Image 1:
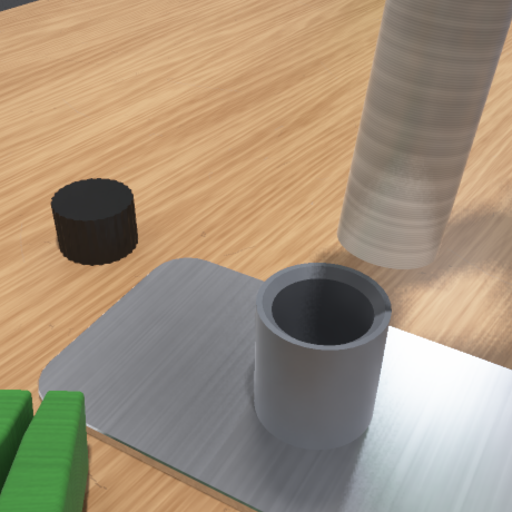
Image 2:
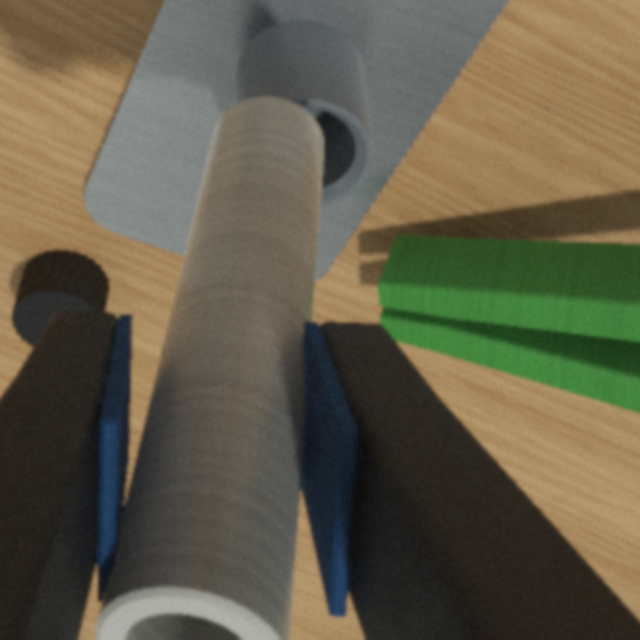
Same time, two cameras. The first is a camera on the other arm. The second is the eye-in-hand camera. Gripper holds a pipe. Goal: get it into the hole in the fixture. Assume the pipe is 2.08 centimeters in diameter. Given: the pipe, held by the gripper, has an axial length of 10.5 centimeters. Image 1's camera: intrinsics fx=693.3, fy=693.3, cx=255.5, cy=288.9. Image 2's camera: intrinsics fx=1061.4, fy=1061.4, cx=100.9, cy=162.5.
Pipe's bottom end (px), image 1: (387, 240)
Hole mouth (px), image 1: (323, 303)
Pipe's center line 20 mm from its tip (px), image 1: (411, 149)
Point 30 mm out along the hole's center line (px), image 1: (336, 176)
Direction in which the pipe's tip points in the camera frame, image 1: [-0.11, 0.81, 0.57]
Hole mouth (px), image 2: (301, 156)
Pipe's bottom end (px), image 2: (267, 145)
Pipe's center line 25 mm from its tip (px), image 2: (256, 222)
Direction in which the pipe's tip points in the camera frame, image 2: [0.21, -0.53, 0.82]
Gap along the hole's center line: 12.1 mm
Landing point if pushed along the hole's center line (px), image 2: (268, 108)
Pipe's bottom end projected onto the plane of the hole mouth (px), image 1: (379, 287)

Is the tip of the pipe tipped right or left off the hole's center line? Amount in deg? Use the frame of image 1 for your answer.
5° left

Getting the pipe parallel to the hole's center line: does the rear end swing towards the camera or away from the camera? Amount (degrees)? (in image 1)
5° towards

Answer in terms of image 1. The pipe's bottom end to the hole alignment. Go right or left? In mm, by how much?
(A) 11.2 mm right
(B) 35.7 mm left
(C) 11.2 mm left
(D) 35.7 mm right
C

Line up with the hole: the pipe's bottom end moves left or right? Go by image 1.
Left

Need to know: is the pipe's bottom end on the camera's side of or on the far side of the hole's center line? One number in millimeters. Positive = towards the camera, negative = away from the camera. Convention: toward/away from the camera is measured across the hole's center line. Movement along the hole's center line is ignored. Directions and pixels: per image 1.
-7.8

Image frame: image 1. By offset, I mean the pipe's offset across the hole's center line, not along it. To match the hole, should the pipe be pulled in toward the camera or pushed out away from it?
Pulled in
